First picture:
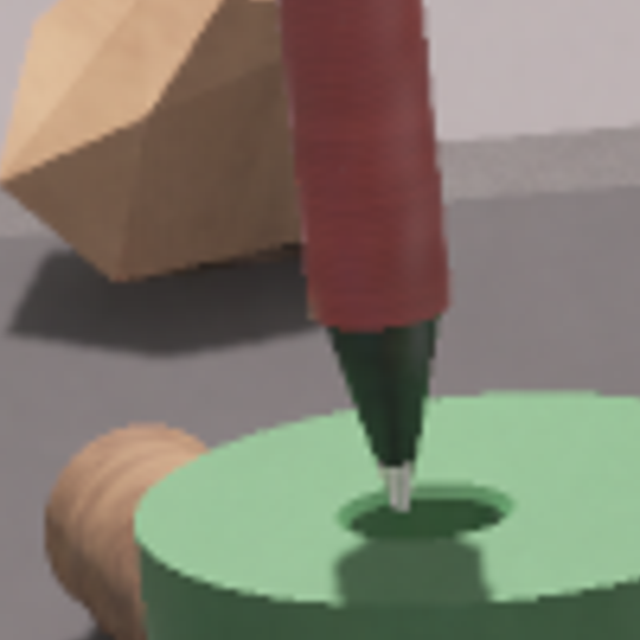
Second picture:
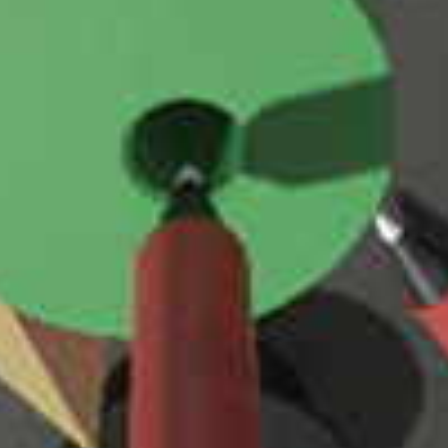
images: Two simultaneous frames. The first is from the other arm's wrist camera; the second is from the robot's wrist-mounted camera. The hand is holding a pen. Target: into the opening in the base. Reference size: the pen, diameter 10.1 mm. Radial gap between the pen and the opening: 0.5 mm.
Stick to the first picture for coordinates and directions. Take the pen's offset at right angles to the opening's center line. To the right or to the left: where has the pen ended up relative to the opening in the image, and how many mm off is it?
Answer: To the left, 2 mm
